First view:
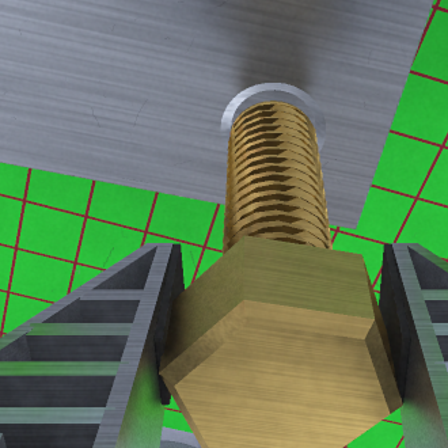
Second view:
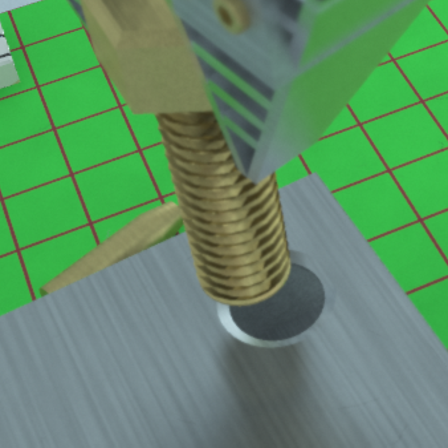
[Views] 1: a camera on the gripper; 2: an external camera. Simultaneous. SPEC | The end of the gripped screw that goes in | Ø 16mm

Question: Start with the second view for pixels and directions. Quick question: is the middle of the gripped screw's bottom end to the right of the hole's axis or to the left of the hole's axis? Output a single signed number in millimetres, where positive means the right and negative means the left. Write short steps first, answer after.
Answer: Tip at (244, 270), hole at (276, 296)
Gap along the axis ≈ 12.0 mm
Pushed straight in, it lands at (254, 313)
Its miss has a component of 25.1 px to the left
Scale that way ≈ 5.83 px/mm
Offset = 25.1 / 5.83 = 4.3 mm
Answer: -4.3
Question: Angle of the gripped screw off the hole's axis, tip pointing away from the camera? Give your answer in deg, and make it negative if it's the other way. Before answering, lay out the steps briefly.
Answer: If it were straight, the gripped screw would be seen about 39° from end-on
It's seen about 41° from end-on
Its rear end leans 41 - 39 = 2° further from the camera, so its tip points nearer to the camera
Answer: -2
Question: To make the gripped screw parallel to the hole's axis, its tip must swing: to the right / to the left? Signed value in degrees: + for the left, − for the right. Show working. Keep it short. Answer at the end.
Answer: Tip at (244, 270)
30 mm back along its center line: (217, 140)
If it were straight, that would be at (218, 146)
The difference has a component of 0.0 px to the right
At about 6.79 px/mm, that's 0.0 / 6.79 = 0.0 mm
Its rear end leans asin(0.0 / 30) = 0° that way
Answer: 0
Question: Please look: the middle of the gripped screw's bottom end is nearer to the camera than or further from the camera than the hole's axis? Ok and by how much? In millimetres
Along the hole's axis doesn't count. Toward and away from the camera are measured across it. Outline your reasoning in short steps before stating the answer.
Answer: The second view: tip at (244, 270), hole at (276, 296)
The first view: tip at (272, 137), hole at (273, 131)
Let g be the gap along the axis, d the offset away from the second view's camera, and s the offset to the right in the second view
s ≈ -4.3 mm
In the second view it looks 5.2 mm out along the axis: 0.6 g + 0.8 d + 0.01 s = 5.2
In the first view it looks -0.2 mm across the axis (right is positive): 0.88 d - 0.47 s = -0.2
Solving: g = 12.1 mm, d = -2.5 mm
Answer: nearer, 2.5 mm
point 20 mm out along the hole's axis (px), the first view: (272, 184)
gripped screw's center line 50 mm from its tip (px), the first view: (281, 334)
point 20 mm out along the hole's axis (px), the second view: (262, 223)
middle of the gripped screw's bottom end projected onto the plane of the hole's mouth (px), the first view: (273, 108)
